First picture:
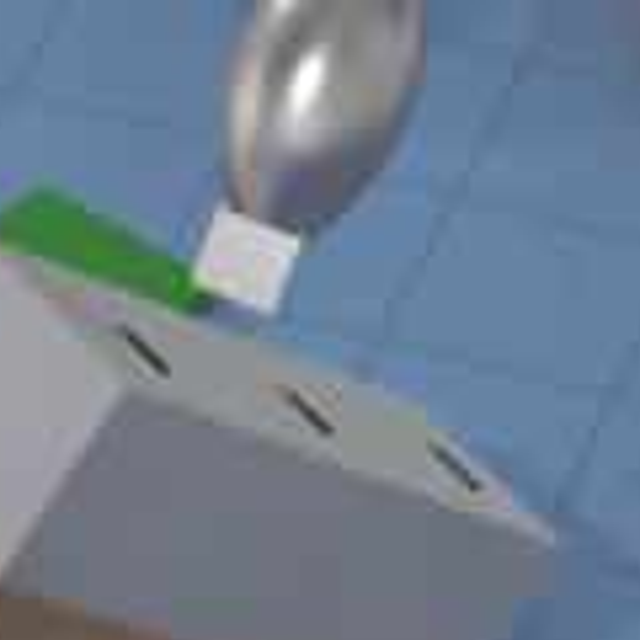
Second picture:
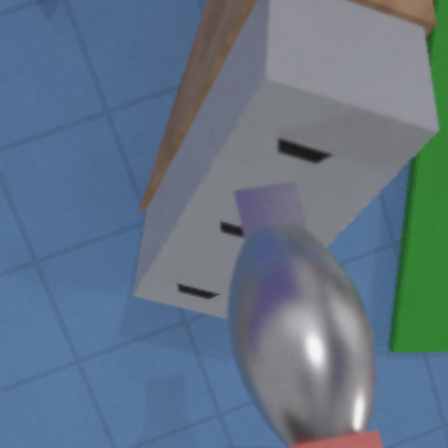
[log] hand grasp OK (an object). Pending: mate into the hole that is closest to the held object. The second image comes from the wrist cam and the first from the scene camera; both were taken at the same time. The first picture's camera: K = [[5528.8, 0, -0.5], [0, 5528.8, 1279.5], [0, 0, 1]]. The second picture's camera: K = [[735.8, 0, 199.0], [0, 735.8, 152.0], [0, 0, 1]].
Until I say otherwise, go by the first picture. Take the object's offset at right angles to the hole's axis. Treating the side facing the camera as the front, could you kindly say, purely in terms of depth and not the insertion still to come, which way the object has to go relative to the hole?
Toward the back
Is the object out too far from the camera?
No
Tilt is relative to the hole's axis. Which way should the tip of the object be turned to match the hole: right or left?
Left
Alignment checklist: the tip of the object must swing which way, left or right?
left
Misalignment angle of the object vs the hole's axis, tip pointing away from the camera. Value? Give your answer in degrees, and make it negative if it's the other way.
-11
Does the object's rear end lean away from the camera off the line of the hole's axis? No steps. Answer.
Yes
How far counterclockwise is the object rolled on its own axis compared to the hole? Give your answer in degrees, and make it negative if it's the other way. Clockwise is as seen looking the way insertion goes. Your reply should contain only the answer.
20
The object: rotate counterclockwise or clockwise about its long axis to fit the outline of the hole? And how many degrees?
20° clockwise
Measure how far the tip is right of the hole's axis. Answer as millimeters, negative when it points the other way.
4.8
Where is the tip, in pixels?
(235, 301)
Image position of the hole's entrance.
(146, 351)
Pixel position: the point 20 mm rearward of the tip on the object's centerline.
(309, 117)
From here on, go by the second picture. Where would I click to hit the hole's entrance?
(301, 152)
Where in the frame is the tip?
(263, 191)
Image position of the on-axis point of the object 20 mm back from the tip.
(294, 310)
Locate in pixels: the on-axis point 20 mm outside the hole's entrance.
(300, 254)
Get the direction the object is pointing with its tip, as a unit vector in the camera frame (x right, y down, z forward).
[-0.17, -0.82, 0.55]
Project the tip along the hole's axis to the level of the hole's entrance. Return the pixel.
(266, 140)
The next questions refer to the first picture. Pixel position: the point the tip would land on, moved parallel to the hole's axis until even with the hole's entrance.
(179, 384)
